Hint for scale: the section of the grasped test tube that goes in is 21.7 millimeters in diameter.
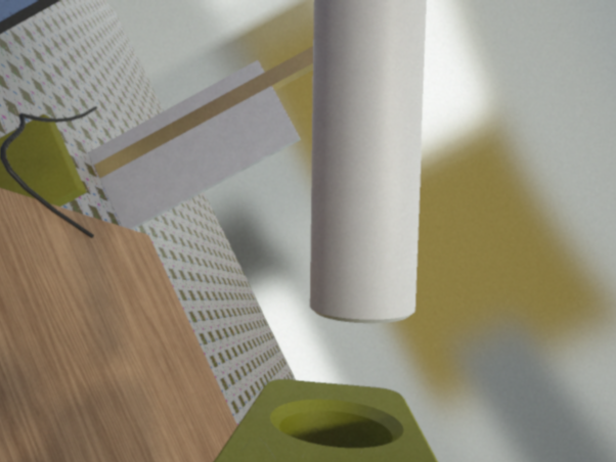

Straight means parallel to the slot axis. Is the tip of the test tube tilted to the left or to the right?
The tip is tilted to the right.

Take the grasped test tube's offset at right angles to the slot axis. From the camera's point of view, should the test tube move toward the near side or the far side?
Toward the near side.

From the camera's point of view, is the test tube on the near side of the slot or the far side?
The far side.

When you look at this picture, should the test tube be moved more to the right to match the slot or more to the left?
left

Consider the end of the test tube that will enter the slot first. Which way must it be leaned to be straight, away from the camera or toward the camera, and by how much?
Toward the camera, 8°

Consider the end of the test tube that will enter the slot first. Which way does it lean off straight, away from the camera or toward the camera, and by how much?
Away from the camera, 8°

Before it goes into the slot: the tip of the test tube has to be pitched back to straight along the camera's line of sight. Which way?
Toward the lens
